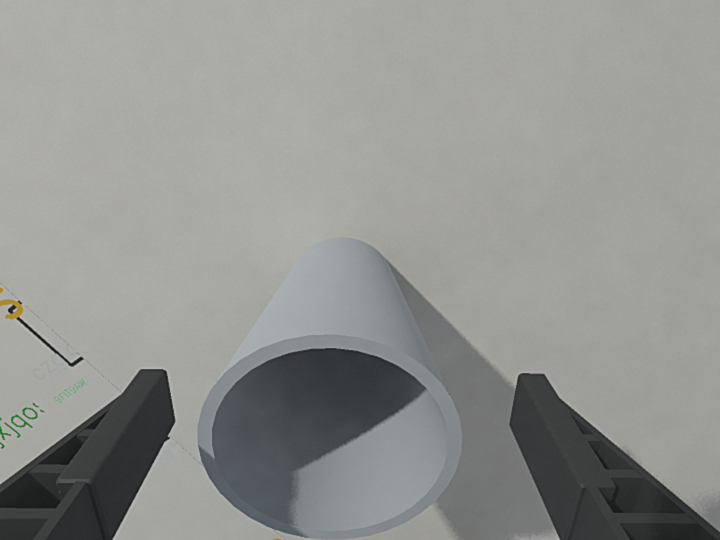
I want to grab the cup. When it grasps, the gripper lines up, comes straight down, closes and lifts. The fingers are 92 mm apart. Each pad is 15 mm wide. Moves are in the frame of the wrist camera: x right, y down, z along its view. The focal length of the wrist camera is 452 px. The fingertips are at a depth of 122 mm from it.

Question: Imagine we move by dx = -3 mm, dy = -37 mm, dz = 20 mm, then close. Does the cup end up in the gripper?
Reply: No.
